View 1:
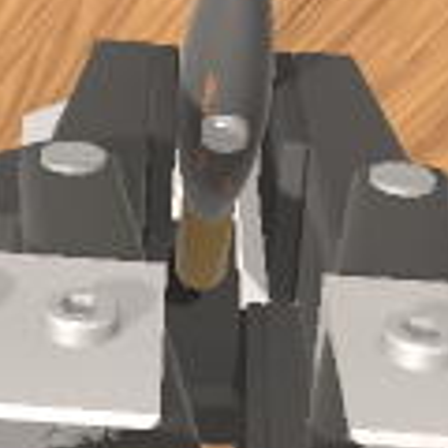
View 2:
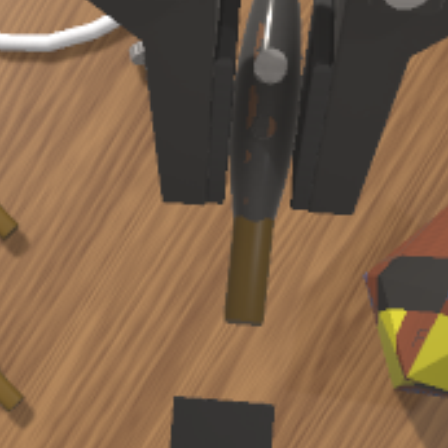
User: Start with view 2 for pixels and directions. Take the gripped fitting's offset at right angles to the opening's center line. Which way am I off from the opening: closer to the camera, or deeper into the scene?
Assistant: Closer to the camera.
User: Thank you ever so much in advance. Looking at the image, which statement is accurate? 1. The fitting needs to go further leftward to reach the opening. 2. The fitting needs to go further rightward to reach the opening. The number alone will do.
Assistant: 1
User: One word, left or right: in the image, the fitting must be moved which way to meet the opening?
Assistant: left
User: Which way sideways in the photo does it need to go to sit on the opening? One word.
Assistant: left
